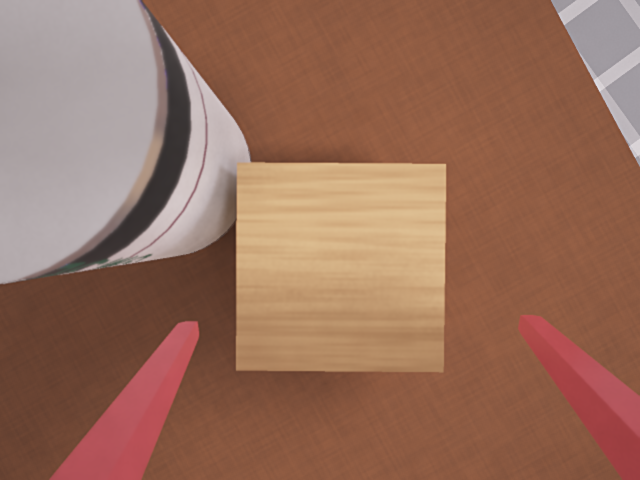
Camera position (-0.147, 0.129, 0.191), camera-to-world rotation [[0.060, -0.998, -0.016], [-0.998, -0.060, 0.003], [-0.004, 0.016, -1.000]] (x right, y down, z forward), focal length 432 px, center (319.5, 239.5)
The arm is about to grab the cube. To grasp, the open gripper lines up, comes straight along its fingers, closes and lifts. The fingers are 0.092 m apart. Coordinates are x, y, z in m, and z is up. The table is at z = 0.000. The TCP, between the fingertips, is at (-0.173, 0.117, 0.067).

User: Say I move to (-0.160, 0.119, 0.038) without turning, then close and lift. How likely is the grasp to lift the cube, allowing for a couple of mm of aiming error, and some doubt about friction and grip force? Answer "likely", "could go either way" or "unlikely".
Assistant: likely

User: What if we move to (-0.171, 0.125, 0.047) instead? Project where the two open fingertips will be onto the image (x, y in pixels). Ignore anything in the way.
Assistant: (193, 306) and (469, 301)

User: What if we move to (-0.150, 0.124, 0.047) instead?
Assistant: (199, 245) and (476, 240)

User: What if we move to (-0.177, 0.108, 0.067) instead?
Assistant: (229, 342) and (549, 336)

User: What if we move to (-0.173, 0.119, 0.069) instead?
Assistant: (189, 329) and (514, 322)
